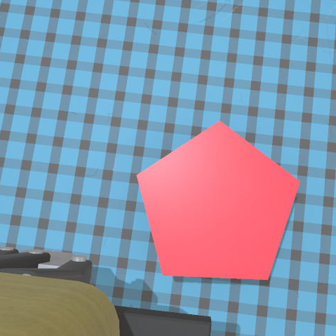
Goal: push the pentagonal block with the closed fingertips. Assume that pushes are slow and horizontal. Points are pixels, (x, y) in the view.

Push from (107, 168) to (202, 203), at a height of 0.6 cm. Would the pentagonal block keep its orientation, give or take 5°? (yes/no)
yes
